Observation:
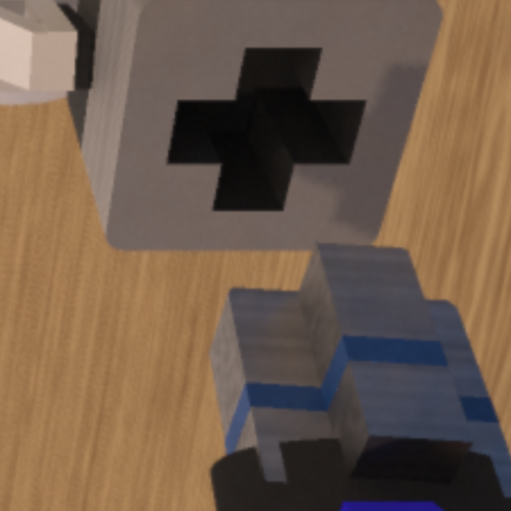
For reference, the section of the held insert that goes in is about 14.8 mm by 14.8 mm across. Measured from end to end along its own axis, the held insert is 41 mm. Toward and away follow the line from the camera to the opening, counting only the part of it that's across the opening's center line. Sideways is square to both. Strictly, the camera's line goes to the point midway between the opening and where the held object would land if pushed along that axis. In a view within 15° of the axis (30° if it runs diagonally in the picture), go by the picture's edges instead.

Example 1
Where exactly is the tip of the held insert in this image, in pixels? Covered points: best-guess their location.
[328, 322]
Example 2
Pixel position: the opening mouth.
[265, 132]
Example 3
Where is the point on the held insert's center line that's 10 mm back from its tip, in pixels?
[358, 436]
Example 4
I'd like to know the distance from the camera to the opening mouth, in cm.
12.0 cm
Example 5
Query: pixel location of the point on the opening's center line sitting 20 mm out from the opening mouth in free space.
[336, 276]
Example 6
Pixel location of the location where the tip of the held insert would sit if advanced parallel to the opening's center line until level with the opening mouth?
[239, 133]
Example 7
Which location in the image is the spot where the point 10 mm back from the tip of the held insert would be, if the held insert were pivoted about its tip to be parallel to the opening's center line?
[374, 422]
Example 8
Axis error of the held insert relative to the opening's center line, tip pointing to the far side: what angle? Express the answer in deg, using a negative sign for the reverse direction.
-4
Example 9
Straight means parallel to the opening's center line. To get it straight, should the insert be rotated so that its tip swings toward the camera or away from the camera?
Away from the camera
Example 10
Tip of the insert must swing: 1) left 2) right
1
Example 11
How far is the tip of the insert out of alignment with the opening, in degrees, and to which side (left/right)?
7 degrees, right
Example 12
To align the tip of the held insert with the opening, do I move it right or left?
right
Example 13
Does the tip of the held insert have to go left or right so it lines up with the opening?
right
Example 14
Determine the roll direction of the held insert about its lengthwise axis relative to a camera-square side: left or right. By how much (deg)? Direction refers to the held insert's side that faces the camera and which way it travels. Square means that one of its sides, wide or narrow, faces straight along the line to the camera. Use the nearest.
25 deg right
